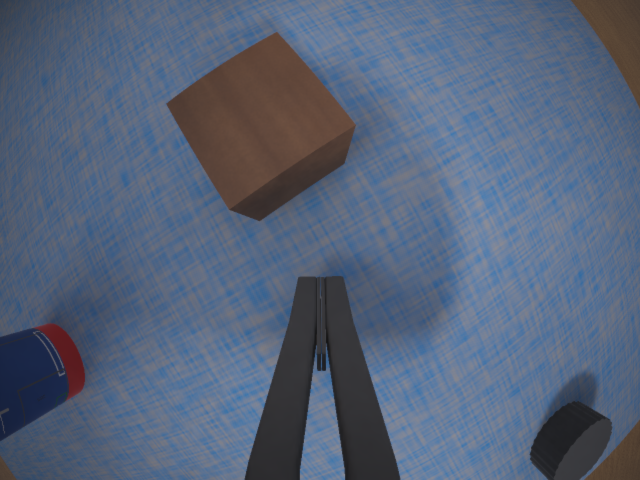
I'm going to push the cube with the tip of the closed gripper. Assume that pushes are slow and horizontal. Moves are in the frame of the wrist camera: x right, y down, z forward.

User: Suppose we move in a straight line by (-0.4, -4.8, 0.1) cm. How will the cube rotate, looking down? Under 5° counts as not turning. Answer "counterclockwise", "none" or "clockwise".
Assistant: counterclockwise
